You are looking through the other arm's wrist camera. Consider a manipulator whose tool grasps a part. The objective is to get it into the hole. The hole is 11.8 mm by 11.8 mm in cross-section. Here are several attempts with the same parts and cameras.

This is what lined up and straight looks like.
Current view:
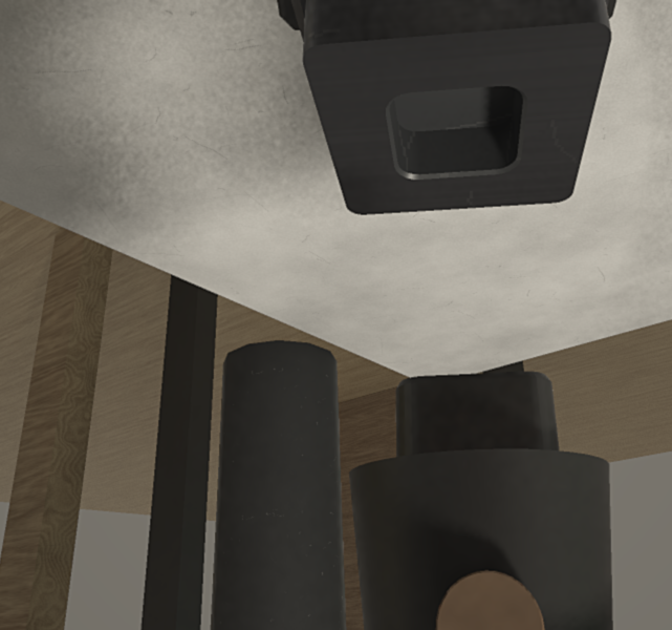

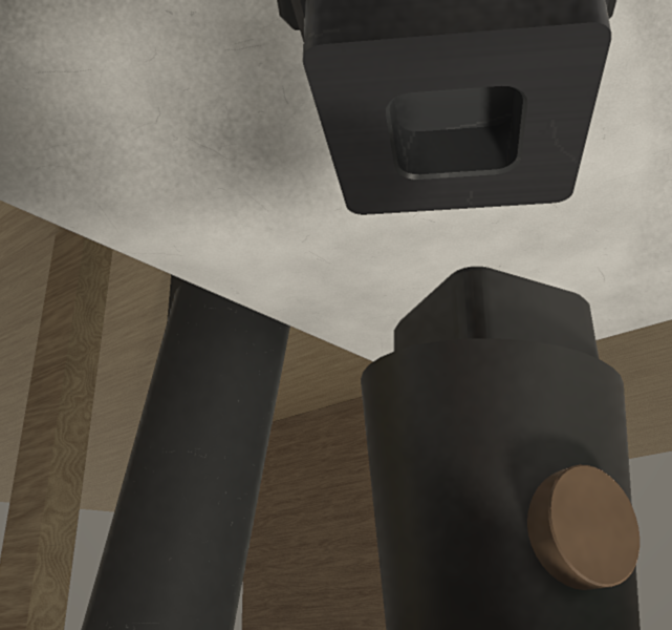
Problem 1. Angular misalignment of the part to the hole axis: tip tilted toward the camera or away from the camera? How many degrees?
Away, 4°

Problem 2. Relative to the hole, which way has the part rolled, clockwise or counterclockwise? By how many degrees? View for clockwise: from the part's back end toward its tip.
Clockwise, 33°

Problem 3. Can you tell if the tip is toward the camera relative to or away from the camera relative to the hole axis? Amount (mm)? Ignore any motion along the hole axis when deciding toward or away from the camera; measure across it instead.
Toward, 5.3 mm

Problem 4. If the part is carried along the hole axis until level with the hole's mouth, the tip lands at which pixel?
(471, 95)

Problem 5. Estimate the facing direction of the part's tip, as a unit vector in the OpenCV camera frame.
[-0.02, -0.88, 0.48]

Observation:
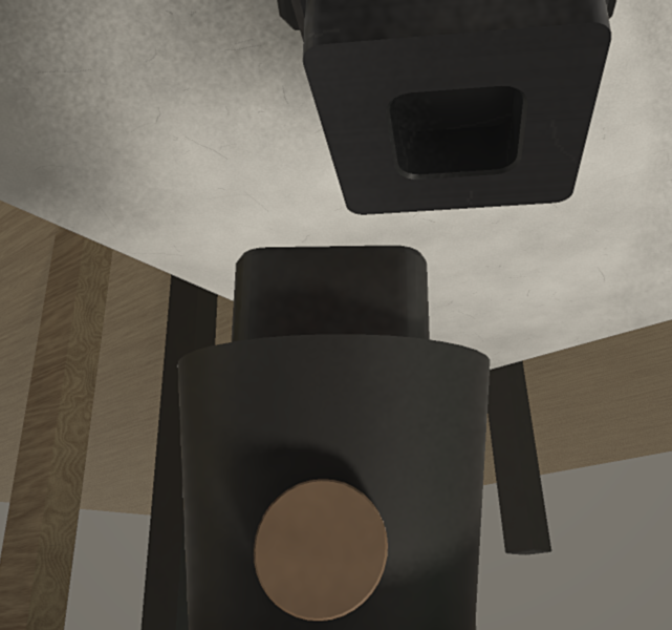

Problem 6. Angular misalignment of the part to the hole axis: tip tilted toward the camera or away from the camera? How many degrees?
Toward, 7°

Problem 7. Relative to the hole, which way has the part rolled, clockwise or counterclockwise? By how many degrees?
Clockwise, 6°

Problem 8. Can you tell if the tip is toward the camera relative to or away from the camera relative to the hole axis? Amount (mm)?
Toward, 11.6 mm

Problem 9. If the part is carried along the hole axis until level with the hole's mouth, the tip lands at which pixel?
(343, 42)

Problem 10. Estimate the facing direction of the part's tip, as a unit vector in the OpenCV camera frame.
[-0.02, -0.95, 0.30]

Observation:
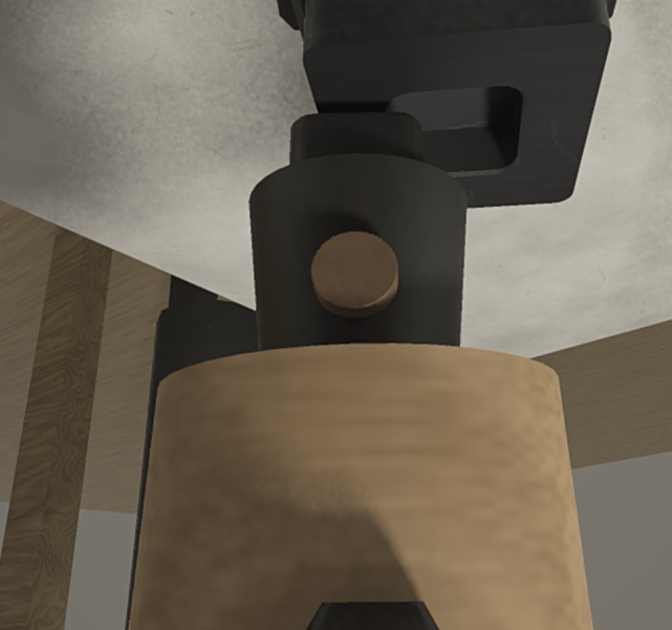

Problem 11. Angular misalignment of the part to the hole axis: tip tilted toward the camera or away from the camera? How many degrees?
0°

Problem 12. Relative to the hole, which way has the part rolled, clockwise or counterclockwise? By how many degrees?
Clockwise, 6°

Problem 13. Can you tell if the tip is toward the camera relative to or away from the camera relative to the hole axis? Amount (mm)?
Toward, 0.4 mm

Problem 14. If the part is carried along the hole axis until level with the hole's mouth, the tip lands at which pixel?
(358, 136)

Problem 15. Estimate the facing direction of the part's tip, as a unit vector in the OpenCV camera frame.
[-0.04, -0.91, 0.41]

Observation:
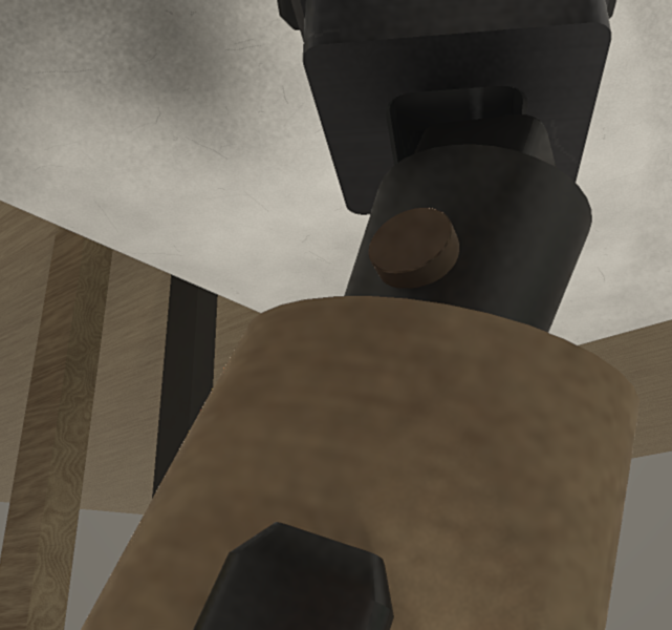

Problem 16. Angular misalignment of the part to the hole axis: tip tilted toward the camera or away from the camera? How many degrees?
Away, 12°

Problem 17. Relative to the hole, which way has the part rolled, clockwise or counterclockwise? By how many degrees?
Counterclockwise, 18°

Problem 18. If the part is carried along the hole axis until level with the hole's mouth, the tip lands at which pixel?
(492, 133)

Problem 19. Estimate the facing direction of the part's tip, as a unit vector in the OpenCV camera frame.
[0.32, -0.79, 0.52]

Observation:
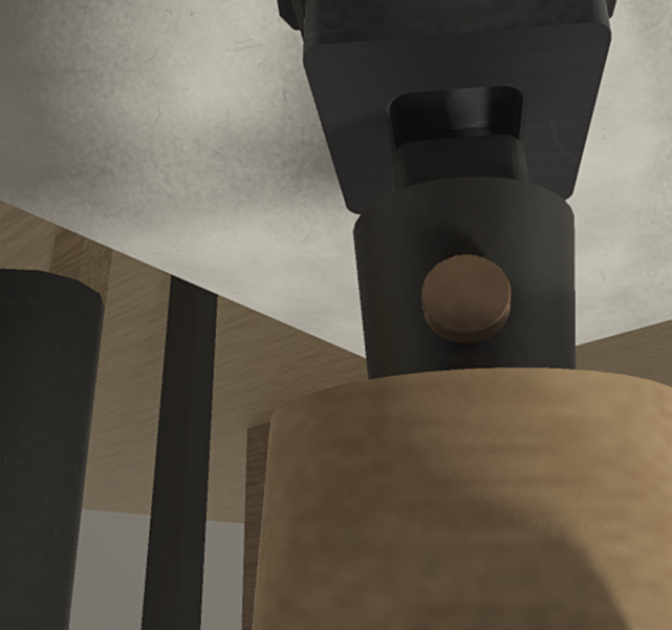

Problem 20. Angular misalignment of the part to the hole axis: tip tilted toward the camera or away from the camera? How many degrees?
Away, 3°

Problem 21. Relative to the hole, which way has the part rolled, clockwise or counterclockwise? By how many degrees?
Counterclockwise, 1°

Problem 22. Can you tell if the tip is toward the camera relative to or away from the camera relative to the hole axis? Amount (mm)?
Away, 0.2 mm

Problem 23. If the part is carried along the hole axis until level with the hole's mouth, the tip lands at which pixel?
(456, 138)

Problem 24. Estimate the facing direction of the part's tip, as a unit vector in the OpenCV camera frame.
[-0.01, -0.89, 0.46]

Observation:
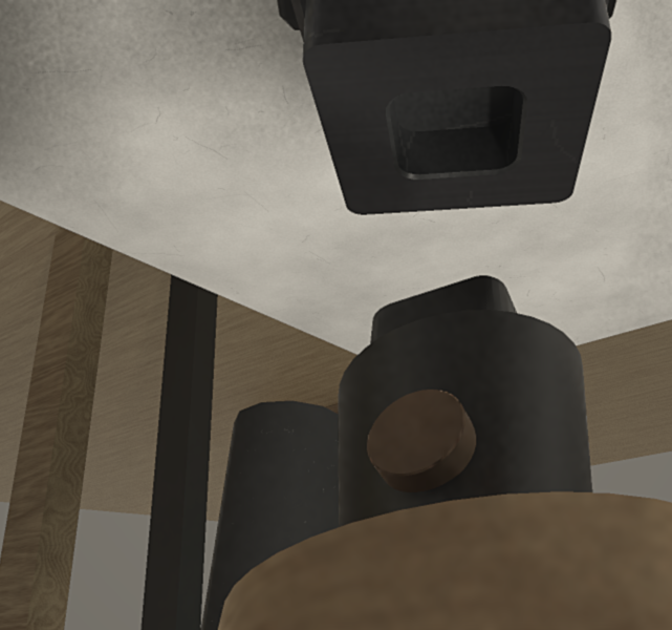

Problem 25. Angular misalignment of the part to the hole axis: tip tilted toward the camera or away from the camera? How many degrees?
Away, 26°

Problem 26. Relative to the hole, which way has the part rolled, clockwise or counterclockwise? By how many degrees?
Counterclockwise, 19°

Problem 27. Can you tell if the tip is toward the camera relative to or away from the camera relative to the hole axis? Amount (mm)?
Away, 1.5 mm

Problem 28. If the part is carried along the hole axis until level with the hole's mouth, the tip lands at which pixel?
(445, 148)

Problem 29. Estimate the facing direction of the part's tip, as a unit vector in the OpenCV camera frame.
[0.03, -0.64, 0.77]

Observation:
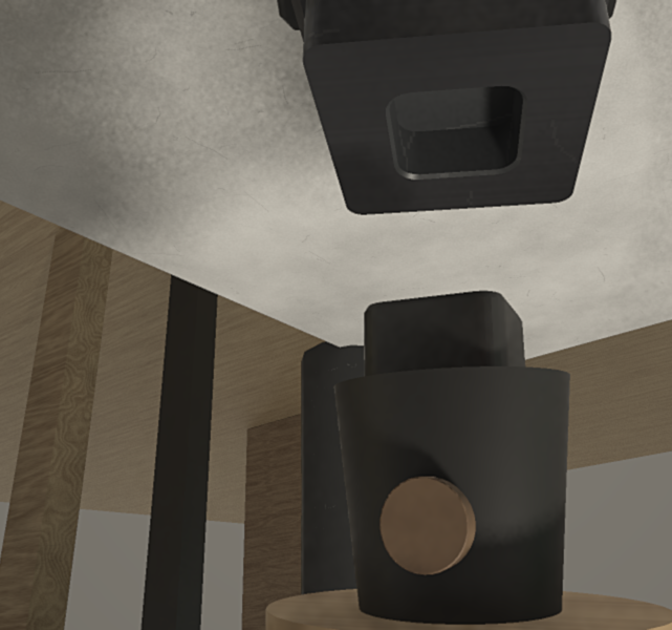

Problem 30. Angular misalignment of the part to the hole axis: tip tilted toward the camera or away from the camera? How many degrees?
Toward, 10°

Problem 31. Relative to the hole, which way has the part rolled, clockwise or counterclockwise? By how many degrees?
Counterclockwise, 15°

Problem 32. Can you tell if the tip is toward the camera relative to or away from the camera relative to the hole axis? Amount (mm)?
0.0 mm

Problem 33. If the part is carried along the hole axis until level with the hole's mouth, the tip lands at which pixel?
(438, 138)

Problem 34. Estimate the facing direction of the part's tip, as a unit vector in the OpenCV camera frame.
[-0.03, -0.97, 0.24]
